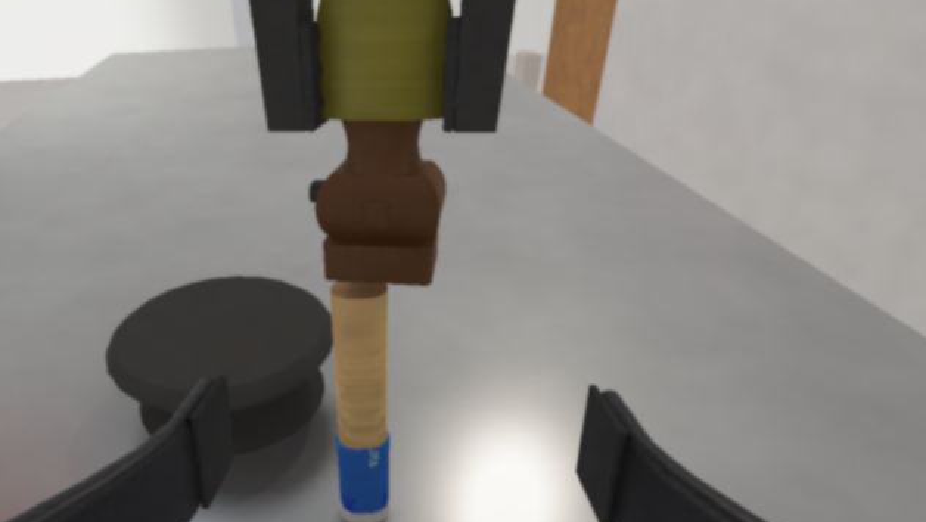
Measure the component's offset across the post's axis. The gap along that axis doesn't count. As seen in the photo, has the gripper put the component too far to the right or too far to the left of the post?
It has put it too far to the right.

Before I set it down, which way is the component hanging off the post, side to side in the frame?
Right

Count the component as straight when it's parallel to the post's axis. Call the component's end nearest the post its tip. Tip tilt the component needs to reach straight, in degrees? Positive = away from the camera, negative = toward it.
+6°

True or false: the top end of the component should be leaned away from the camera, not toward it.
False

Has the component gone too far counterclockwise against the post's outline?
No
